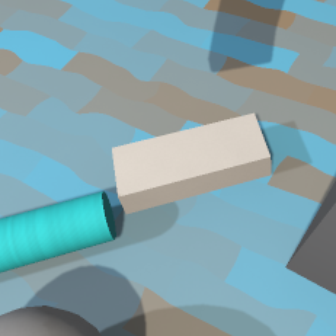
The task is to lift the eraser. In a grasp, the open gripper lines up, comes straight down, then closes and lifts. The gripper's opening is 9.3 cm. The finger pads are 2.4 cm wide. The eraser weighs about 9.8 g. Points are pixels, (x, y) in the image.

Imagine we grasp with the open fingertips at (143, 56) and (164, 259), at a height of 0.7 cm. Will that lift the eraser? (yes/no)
yes
